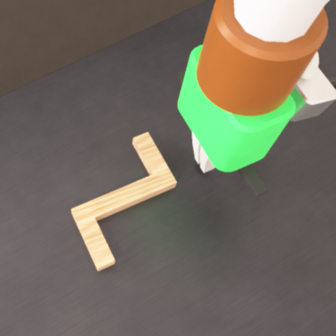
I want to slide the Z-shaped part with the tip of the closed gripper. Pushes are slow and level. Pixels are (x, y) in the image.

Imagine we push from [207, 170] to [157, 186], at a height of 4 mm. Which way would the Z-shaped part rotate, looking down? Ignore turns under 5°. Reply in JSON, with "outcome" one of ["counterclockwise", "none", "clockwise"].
{"outcome": "none"}
